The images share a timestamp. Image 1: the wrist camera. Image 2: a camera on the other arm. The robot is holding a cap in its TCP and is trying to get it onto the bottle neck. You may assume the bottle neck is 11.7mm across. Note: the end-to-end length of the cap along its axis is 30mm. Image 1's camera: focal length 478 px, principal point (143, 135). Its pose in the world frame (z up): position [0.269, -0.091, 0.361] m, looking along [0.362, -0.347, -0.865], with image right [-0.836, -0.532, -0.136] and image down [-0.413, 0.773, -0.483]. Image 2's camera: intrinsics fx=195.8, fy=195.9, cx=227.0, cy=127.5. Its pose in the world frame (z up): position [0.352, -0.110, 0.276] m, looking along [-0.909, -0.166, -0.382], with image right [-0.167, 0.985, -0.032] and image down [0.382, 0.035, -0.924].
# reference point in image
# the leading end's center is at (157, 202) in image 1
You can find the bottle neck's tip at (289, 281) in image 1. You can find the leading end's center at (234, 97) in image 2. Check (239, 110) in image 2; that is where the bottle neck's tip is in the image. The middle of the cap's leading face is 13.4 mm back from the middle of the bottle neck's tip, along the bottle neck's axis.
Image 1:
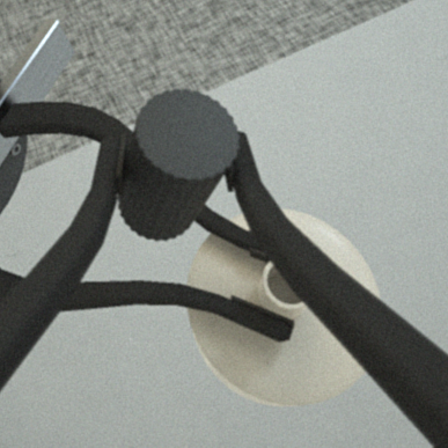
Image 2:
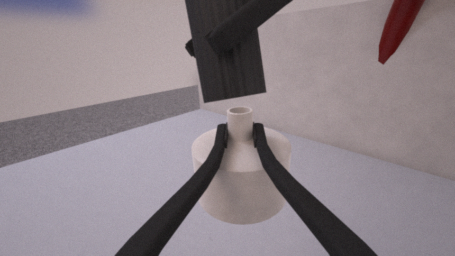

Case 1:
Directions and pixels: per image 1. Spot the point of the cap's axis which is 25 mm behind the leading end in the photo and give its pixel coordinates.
(181, 146)
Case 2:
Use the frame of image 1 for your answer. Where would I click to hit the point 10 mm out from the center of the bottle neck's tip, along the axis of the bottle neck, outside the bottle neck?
(295, 270)
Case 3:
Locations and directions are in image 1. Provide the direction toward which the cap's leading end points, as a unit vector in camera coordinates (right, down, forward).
[-0.14, 0.51, 0.85]
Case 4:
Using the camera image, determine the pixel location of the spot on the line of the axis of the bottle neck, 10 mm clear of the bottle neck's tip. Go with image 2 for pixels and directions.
(239, 88)
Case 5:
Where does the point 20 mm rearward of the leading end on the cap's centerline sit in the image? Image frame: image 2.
(222, 22)
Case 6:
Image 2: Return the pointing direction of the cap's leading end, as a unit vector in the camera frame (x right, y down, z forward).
[0.17, 0.98, 0.14]
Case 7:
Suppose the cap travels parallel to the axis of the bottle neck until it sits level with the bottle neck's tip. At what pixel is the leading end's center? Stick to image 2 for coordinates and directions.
(236, 140)
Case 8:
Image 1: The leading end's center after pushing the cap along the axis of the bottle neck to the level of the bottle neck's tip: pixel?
(163, 223)
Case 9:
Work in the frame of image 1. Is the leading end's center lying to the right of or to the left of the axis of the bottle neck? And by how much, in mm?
Left, 29 mm
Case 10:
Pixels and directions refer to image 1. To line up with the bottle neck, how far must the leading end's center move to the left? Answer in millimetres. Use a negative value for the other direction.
-29
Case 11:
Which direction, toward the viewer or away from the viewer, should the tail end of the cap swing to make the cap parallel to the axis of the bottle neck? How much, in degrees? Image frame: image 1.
Toward, 3°
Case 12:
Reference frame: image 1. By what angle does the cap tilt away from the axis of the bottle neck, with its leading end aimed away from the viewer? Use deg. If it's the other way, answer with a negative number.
-3
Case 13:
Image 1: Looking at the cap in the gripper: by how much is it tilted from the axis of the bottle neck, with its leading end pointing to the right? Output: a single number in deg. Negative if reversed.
-16
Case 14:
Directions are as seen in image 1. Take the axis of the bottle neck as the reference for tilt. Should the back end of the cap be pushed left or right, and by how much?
Left, 16°
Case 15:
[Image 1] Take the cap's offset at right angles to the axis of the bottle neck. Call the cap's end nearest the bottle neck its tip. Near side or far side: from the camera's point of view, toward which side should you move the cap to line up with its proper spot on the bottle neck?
Near side
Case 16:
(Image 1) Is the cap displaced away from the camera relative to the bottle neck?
Yes
